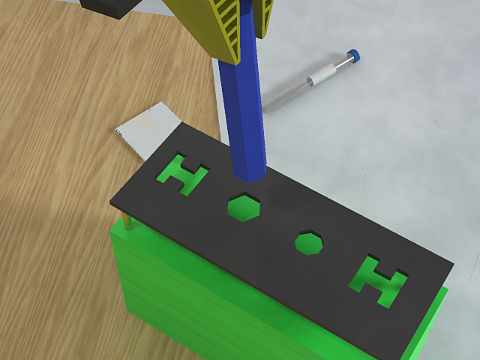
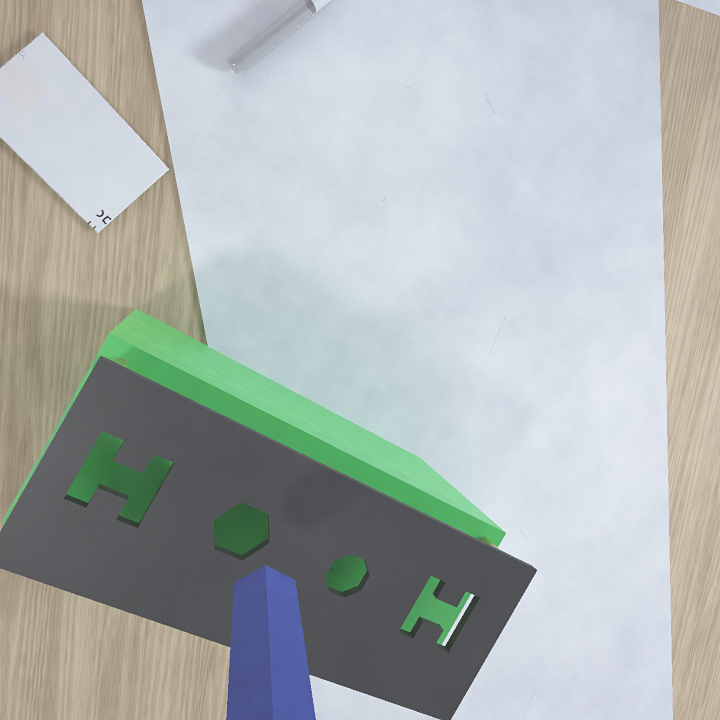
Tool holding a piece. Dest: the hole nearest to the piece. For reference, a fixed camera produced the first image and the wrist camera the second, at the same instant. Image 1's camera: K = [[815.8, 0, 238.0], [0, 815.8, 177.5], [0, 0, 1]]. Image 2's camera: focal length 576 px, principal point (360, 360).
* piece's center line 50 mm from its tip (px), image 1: (242, 101)
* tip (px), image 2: (264, 597)
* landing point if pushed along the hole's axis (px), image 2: (251, 535)
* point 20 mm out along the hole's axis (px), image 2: (247, 562)
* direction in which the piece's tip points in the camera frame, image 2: [-0.18, -0.12, 0.98]
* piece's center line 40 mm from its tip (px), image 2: (268, 702)
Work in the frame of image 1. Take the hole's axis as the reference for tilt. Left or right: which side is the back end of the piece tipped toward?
Left
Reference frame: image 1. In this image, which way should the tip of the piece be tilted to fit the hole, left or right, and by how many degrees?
Left, 5 degrees
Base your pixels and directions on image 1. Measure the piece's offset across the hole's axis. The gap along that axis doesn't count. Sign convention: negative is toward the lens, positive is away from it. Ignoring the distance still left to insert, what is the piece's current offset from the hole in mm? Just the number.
-1.7
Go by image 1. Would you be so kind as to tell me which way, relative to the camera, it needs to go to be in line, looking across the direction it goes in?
Away from the camera
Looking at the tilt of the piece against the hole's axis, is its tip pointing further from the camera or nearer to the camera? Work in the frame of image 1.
nearer
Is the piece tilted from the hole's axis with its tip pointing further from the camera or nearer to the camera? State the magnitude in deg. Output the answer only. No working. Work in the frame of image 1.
nearer, 3°
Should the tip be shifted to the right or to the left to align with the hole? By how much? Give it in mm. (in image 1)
left, 2.8 mm
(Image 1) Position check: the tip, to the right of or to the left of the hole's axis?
right
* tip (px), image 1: (250, 169)
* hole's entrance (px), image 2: (242, 531)
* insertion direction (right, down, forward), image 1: [-0.01, 0.59, 0.81]
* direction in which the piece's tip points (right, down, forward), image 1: [0.08, 0.63, 0.77]
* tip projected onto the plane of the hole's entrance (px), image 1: (248, 209)
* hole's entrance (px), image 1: (243, 206)
